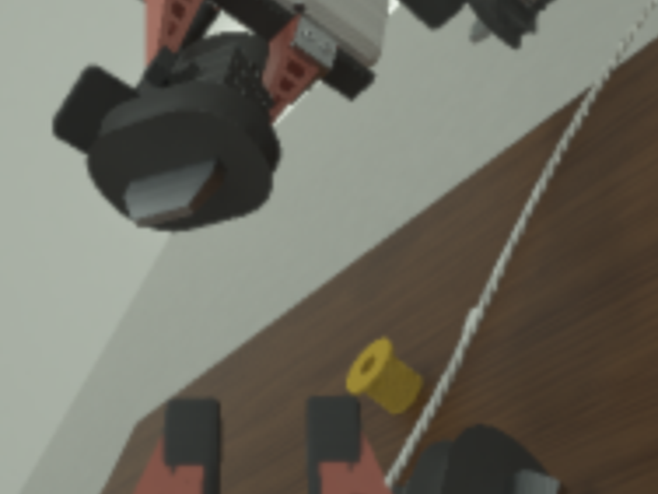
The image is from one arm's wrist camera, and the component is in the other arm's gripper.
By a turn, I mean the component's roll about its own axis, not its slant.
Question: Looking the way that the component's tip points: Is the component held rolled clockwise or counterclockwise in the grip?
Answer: Counterclockwise
